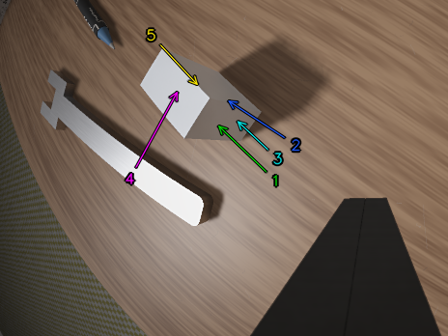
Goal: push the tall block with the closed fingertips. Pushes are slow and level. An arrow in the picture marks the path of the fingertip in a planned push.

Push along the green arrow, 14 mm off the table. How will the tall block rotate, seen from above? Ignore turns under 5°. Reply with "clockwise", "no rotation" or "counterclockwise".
clockwise
